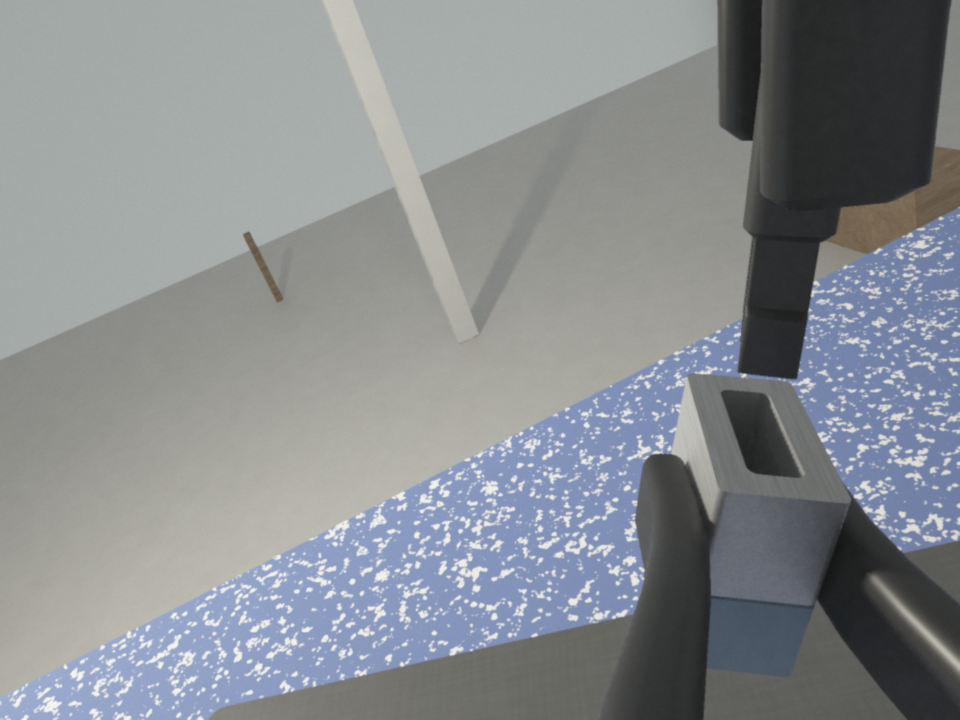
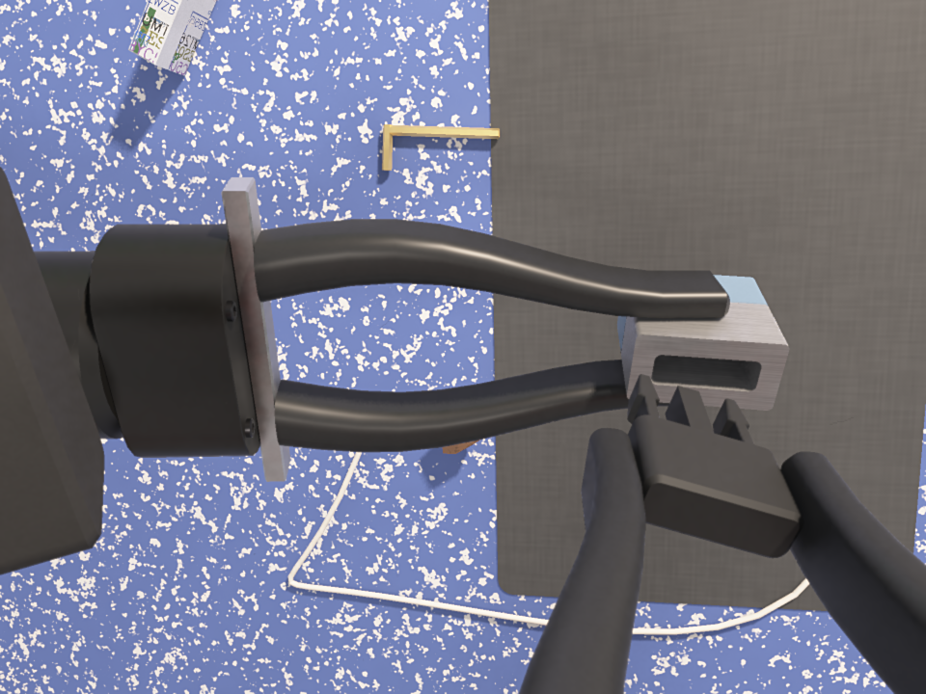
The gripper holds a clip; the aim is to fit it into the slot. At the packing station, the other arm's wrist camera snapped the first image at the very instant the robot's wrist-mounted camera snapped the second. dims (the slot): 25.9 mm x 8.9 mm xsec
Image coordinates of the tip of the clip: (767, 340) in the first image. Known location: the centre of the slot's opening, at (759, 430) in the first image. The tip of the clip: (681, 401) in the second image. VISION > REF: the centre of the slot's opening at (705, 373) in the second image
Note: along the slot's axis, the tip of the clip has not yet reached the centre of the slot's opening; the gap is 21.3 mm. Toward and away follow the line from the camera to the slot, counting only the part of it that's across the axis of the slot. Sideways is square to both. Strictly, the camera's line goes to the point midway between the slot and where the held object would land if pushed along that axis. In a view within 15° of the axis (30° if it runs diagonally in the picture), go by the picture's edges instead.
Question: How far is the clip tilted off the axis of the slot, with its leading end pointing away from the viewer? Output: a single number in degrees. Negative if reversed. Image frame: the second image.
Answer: +5
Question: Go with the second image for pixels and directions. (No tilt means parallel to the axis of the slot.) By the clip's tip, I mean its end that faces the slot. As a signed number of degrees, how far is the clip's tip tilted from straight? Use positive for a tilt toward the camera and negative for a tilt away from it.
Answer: -5°
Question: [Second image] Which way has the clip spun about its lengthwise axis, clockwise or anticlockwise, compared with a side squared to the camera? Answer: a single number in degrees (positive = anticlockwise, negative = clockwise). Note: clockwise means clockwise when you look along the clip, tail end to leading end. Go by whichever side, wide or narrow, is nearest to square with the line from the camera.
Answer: -36
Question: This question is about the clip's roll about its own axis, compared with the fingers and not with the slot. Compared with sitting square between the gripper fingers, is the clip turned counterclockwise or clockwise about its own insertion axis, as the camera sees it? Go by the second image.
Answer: Clockwise
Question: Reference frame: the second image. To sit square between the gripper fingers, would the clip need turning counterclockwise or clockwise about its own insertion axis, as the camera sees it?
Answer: Counterclockwise
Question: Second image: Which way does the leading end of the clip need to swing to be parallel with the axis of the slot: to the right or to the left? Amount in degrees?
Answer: 2° right
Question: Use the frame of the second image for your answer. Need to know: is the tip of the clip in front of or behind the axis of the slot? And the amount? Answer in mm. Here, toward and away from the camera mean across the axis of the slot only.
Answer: 8.7 mm in front
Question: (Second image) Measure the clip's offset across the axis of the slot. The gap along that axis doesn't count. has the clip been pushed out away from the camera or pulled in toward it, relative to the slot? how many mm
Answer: pulled in toward the camera, 8.7 mm
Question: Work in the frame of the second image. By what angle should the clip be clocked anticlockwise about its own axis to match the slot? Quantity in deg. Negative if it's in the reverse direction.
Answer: +13
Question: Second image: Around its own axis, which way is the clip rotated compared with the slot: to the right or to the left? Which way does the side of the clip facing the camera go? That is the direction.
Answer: right
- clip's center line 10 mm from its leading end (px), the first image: (777, 275)
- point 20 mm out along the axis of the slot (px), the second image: (720, 421)
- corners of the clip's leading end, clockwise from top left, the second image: (639, 373), (736, 400), (722, 429), (627, 402)
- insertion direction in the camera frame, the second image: [0.11, -0.51, 0.85]
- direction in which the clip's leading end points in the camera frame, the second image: [0.11, -0.43, 0.90]
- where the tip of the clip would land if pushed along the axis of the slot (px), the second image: (669, 351)
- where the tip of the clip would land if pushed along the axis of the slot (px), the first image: (737, 460)
